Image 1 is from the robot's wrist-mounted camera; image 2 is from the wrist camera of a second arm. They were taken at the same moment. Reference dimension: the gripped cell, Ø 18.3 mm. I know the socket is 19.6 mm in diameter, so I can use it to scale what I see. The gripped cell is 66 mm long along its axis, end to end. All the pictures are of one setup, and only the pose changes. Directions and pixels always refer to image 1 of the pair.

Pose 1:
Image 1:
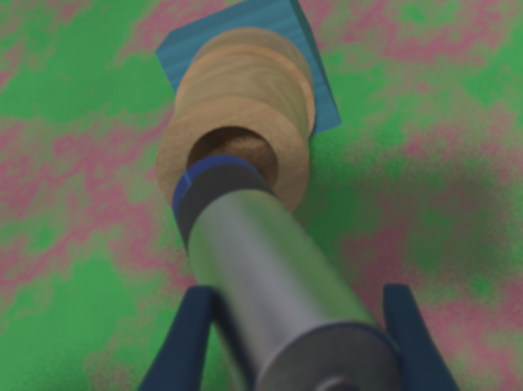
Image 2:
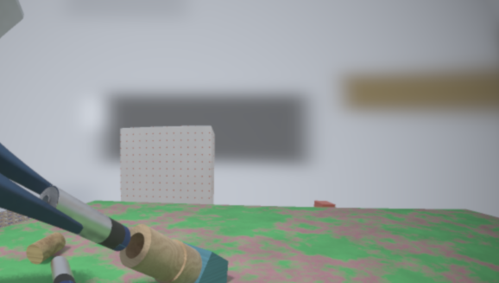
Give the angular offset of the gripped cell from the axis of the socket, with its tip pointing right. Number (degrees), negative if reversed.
-15

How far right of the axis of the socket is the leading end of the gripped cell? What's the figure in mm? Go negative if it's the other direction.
-1

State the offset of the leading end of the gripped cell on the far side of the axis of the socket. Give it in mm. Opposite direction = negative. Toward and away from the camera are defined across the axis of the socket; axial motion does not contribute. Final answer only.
1
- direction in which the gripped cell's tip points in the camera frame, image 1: [-0.32, -0.11, 0.94]

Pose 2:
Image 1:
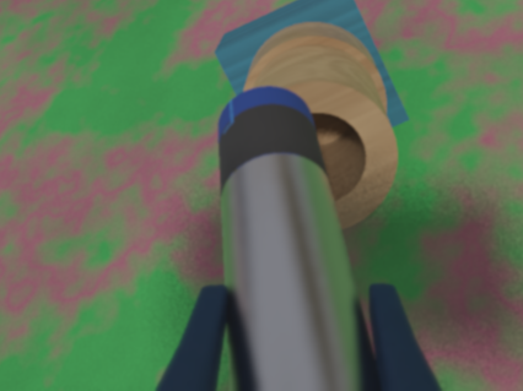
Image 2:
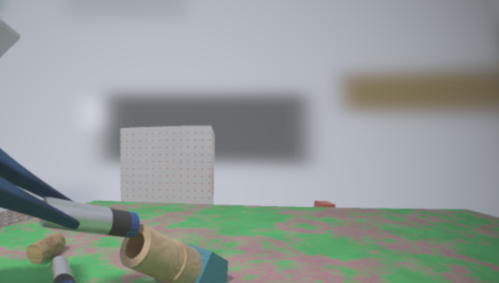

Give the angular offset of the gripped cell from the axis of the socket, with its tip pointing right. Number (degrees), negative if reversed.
-8

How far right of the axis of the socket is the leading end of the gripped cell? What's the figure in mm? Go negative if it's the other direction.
-11

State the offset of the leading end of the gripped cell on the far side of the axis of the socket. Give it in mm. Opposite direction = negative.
-8
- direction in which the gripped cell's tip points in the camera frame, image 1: [-0.15, -0.45, 0.88]

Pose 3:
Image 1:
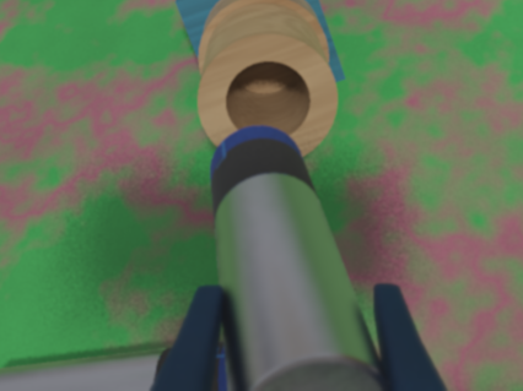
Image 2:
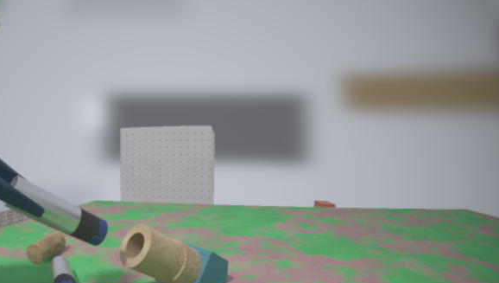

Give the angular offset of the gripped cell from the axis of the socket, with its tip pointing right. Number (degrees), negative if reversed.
-5

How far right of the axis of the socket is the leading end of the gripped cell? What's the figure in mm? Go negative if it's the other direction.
-3

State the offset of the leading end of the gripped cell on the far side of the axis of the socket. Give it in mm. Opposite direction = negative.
4
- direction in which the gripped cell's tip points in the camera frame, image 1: [-0.18, -0.25, 0.95]

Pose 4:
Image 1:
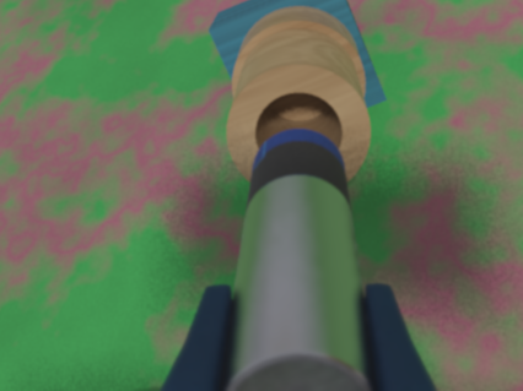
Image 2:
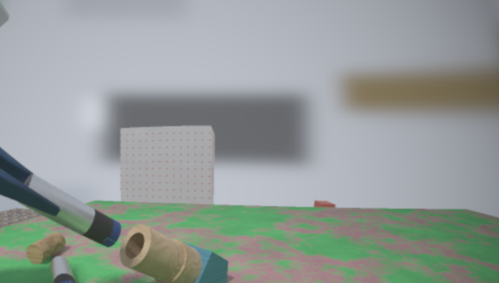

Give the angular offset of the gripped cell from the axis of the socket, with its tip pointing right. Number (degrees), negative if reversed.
0

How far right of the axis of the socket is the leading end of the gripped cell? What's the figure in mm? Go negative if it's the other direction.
0

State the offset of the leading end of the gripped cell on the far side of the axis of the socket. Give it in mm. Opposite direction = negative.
0
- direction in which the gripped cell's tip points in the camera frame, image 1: [-0.02, -0.23, 0.97]
